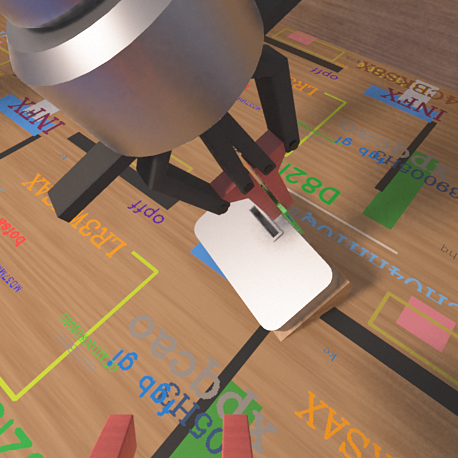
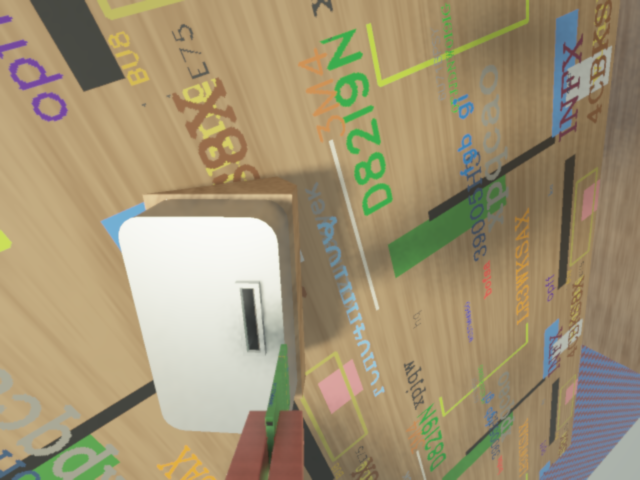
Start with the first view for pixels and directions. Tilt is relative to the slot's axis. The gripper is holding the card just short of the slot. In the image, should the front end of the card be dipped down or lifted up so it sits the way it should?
up
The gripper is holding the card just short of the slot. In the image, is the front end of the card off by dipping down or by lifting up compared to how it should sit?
down
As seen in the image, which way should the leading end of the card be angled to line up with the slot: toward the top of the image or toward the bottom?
top
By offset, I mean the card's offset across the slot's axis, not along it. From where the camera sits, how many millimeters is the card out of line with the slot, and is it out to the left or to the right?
19.8 mm, to the right
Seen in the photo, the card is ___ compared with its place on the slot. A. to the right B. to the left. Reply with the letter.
A
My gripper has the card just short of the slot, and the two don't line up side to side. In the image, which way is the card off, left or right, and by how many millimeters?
Right, 19.8 mm
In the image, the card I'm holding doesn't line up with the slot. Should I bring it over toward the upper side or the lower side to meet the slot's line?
upper
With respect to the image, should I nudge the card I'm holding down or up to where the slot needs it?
up
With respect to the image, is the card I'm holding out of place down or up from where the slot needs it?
down
